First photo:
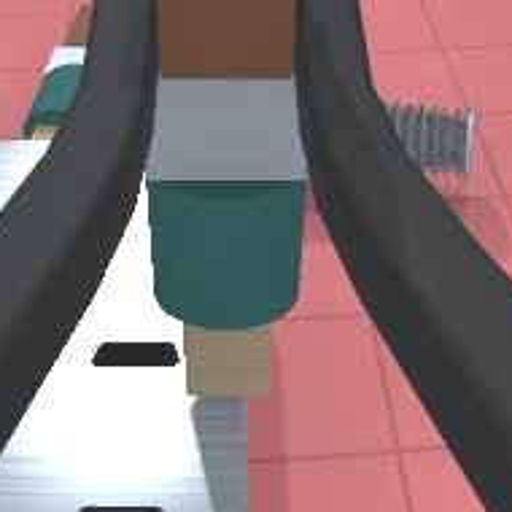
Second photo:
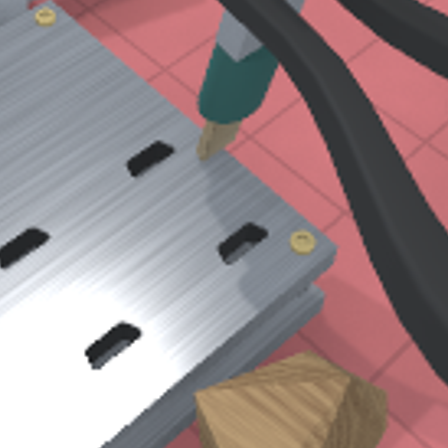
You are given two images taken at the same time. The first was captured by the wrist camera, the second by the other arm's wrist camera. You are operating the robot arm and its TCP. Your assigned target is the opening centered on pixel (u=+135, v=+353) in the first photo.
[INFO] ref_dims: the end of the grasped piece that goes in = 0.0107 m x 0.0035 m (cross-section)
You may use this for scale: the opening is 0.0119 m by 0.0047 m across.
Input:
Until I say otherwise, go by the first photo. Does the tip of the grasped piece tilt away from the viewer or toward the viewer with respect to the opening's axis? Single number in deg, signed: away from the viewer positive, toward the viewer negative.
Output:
11
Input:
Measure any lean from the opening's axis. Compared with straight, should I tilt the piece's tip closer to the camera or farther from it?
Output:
Closer to the camera.
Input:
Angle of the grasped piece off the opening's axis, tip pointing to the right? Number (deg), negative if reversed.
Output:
-1
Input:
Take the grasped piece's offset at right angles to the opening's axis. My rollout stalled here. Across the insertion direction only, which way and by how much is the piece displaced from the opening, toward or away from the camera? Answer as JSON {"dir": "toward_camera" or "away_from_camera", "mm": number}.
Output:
{"dir": "toward_camera", "mm": 9}
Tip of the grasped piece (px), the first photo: (226, 386)
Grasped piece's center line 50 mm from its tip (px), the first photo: (226, 105)
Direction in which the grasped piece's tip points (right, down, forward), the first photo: [0.00, 0.82, 0.58]
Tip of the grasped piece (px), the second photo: (213, 146)
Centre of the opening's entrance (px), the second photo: (149, 157)
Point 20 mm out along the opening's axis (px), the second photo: (148, 100)
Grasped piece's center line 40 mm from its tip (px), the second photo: (252, 40)
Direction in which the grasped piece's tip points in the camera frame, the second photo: [-0.18, 0.55, 0.81]
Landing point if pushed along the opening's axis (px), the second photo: (213, 149)
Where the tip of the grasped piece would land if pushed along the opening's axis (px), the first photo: (226, 392)
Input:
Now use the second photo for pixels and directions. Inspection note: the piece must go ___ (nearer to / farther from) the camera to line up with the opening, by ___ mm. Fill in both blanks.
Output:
Nearer to, 3 mm
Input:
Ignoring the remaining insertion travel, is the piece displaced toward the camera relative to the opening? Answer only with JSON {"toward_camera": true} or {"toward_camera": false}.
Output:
{"toward_camera": false}
